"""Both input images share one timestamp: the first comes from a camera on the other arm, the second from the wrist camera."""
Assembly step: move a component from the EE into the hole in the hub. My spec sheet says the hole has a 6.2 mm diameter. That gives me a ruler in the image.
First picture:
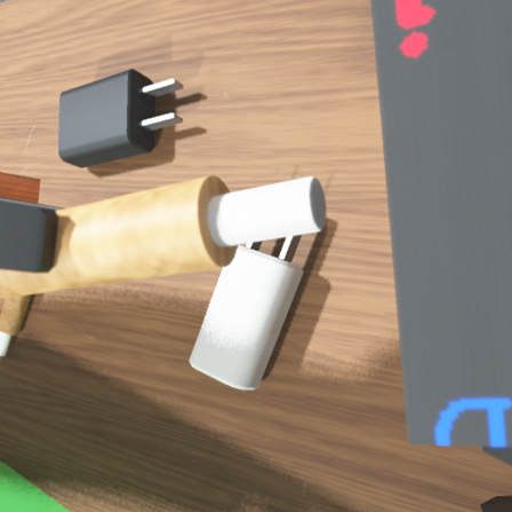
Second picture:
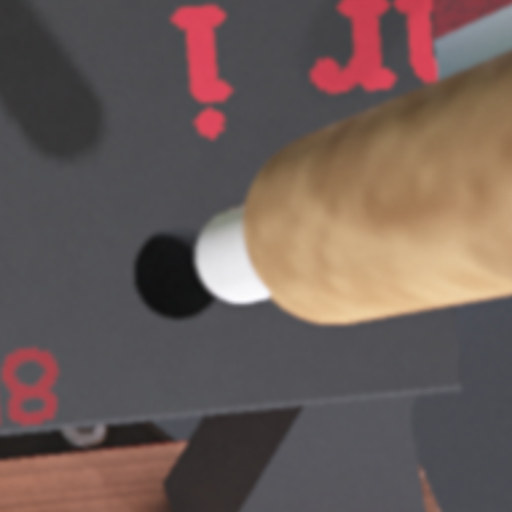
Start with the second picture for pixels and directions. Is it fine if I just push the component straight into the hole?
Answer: Yes. It's lined up and straight, so slide it straight in.
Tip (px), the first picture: [317, 203]
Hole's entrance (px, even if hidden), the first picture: [409, 186]
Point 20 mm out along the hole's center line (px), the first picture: [218, 221]
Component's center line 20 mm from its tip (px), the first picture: [152, 233]
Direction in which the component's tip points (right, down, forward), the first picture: [0.81, -0.06, -0.58]
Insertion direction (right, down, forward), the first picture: [0.81, -0.06, -0.58]
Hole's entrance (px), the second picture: [178, 273]
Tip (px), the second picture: [238, 255]
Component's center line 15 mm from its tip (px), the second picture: [372, 216]
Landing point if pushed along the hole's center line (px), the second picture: [178, 273]
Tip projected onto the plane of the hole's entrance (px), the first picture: [409, 186]
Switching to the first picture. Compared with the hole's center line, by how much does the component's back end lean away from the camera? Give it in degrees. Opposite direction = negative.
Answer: 0
